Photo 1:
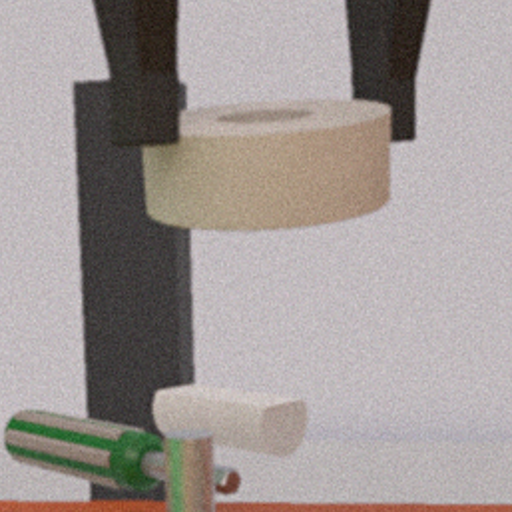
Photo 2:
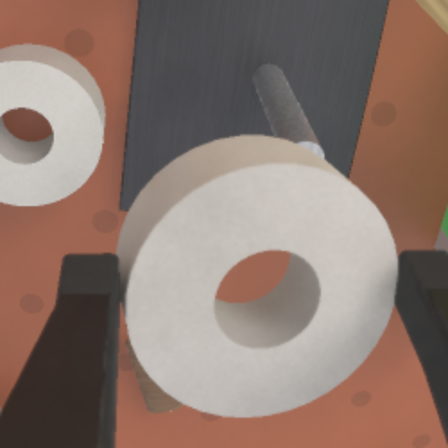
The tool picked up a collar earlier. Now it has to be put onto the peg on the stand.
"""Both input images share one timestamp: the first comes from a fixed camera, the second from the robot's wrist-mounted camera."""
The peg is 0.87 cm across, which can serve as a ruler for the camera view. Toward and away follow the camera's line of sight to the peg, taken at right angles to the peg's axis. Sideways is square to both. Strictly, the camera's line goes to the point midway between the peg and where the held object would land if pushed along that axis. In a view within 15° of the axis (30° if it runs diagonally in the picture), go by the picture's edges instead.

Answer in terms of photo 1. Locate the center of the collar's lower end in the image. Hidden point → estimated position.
[267, 203]

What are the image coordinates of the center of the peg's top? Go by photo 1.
[188, 433]

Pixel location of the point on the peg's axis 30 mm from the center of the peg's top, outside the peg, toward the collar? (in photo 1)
[183, 263]

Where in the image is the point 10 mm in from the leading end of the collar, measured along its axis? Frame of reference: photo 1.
[265, 147]

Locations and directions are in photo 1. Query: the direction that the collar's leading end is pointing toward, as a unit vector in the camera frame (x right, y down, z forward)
[0.08, 0.94, 0.33]

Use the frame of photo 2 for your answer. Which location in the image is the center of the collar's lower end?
[242, 259]

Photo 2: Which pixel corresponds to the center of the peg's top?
[304, 159]

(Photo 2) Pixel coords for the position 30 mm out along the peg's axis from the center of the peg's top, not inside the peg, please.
[335, 230]

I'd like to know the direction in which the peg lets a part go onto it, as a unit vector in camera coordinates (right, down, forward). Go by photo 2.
[-0.01, -0.57, 0.82]

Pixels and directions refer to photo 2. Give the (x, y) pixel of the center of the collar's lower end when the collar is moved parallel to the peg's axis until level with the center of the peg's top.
[221, 158]

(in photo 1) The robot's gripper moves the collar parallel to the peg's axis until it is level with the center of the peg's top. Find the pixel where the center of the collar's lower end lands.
[271, 421]

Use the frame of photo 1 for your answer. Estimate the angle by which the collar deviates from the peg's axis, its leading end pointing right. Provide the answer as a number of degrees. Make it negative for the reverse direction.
1.4

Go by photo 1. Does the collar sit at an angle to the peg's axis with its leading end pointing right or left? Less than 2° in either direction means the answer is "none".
none

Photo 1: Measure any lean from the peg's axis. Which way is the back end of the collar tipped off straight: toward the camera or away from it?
The back end is tipped toward the camera.

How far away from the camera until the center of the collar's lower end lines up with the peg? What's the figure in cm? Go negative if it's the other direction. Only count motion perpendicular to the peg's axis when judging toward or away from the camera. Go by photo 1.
-1.0

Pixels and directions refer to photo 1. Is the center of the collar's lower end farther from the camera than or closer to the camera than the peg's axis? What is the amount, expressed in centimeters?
1.0 cm farther

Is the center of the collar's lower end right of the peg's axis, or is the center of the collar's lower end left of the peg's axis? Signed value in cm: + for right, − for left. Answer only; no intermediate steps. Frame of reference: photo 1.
1.5

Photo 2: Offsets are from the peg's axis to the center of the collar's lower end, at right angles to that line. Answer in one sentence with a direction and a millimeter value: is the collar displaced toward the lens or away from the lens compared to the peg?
It is displaced 6 mm toward the lens.

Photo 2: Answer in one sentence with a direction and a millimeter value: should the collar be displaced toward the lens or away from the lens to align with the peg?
It should be displaced 6 mm away from the lens.

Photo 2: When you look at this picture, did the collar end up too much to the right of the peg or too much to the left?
left

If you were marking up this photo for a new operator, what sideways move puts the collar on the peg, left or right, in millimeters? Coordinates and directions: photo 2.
Right, 17 mm
